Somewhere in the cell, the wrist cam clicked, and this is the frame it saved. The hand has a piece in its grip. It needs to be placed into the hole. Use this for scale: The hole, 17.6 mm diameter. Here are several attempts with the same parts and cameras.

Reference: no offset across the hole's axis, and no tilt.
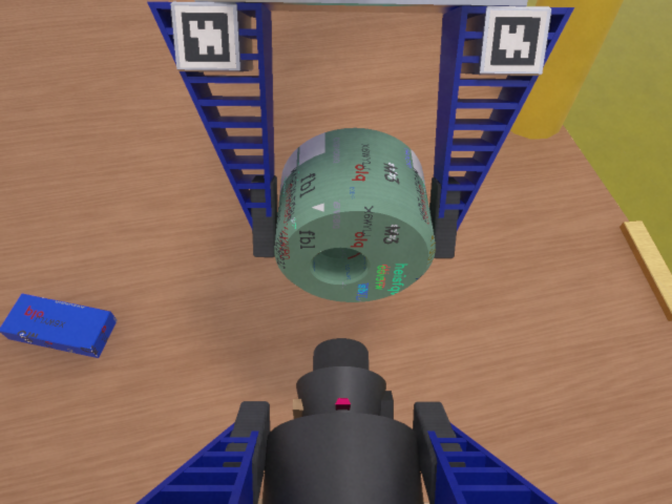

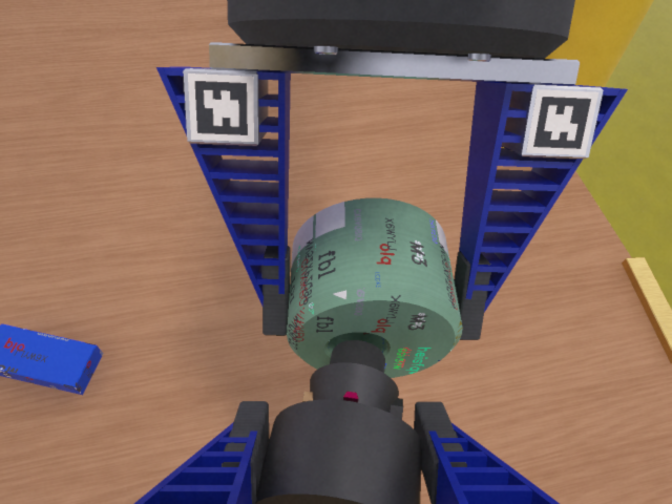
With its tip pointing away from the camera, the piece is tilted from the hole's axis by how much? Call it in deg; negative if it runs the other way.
+7

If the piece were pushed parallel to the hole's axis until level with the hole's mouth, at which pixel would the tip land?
[358, 345]

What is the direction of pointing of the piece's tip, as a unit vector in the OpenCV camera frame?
[0.15, -0.68, 0.71]
